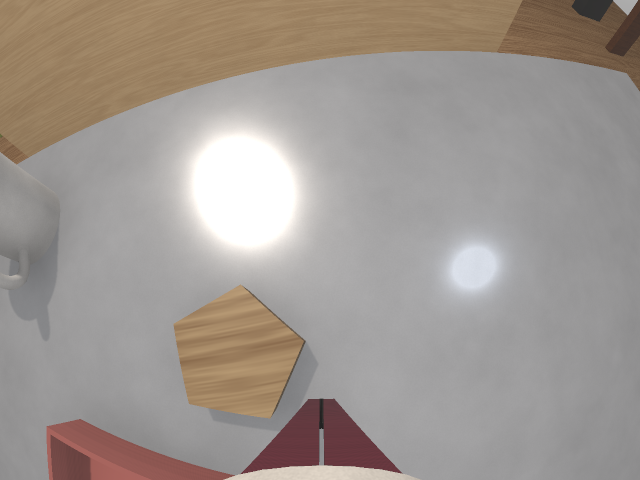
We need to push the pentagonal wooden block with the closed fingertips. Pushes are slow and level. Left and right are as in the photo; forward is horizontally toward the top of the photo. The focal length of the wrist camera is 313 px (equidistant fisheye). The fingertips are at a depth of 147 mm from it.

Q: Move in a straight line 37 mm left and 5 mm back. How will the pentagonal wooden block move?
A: It slides, and turns clockwise by about 25° (seen from above).

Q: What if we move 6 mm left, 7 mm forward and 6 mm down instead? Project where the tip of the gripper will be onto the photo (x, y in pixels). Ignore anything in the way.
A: (309, 387)

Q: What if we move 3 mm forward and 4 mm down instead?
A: (321, 395)
